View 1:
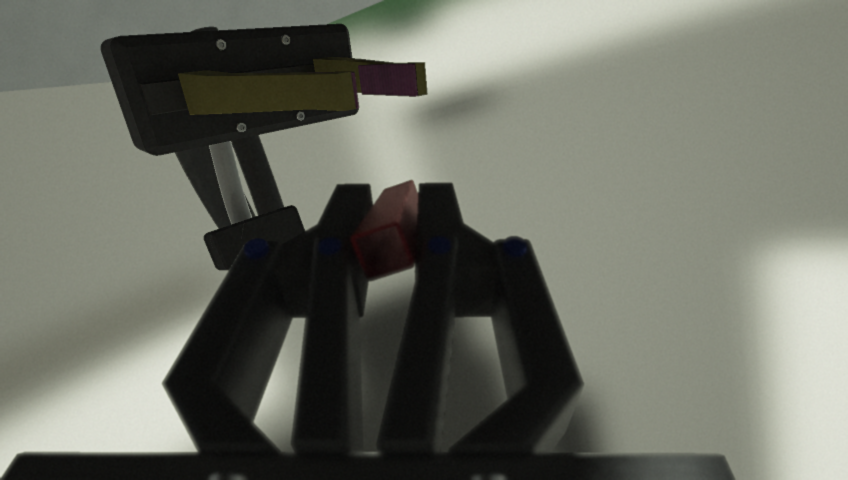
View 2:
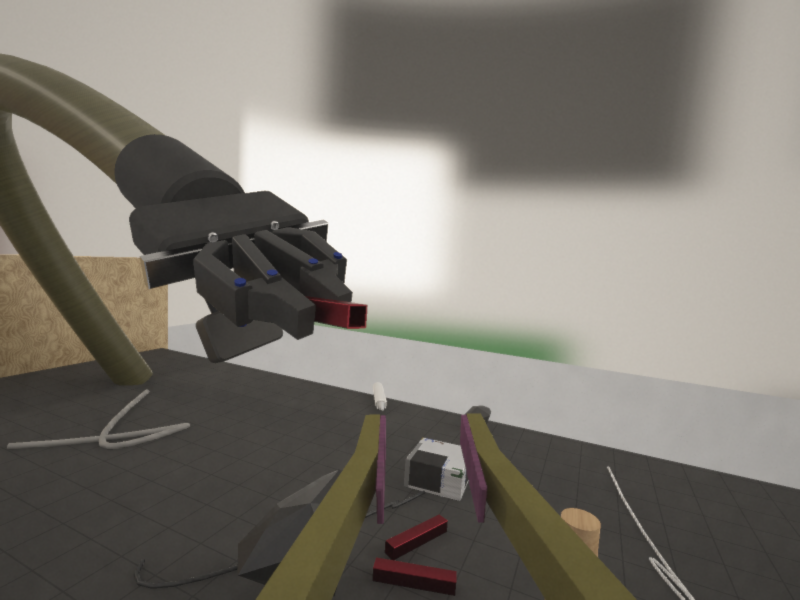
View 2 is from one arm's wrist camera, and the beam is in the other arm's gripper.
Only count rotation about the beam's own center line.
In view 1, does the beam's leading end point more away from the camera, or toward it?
Away
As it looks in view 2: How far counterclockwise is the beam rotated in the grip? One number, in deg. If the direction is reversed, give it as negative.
-18
